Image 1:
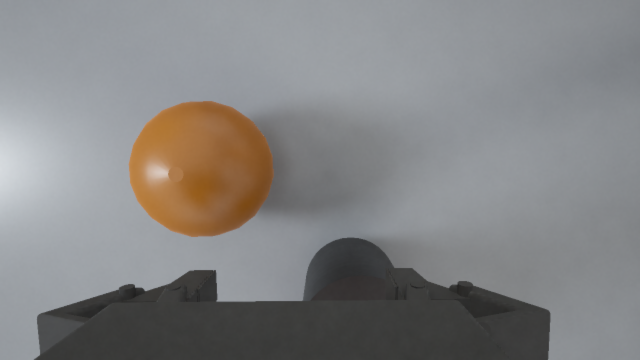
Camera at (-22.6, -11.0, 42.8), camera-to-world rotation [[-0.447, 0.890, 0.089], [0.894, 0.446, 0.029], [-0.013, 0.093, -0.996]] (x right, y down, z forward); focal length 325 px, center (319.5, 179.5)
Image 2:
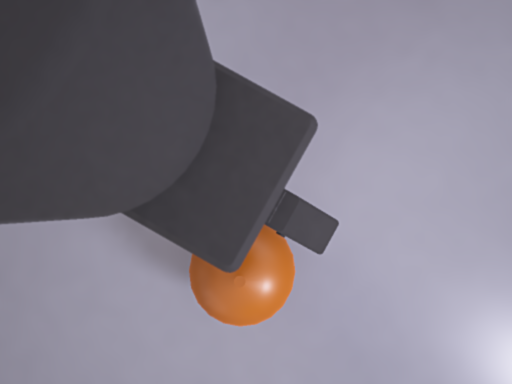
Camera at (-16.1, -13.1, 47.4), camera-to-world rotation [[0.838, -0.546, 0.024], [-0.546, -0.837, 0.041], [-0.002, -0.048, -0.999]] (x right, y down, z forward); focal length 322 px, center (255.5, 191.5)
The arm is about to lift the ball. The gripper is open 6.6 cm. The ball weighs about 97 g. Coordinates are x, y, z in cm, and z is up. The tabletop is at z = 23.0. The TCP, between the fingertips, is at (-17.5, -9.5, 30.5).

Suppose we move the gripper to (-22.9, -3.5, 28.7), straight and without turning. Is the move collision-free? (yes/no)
yes

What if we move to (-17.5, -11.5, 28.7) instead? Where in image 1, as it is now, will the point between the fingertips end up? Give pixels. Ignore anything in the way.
(264, 248)

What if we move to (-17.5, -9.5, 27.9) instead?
(304, 261)

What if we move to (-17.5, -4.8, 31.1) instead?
(411, 345)

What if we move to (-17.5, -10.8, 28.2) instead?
(279, 251)

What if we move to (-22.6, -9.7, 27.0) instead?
(348, 161)
